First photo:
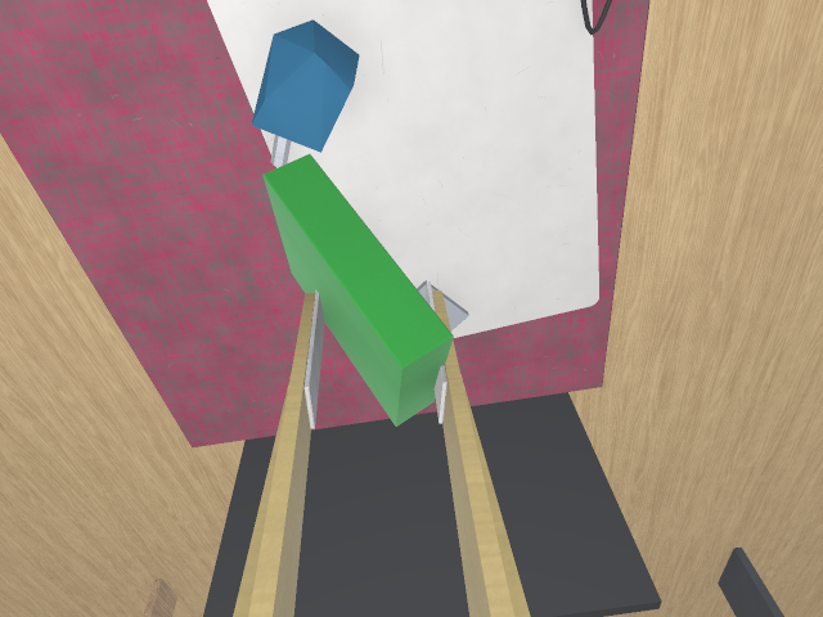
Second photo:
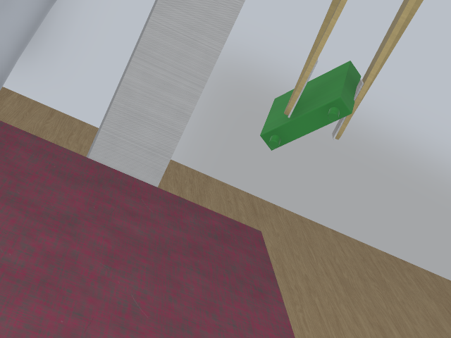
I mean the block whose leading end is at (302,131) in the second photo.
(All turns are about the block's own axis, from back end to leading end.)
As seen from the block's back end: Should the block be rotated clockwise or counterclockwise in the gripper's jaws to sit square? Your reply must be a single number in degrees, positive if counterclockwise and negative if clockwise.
-32
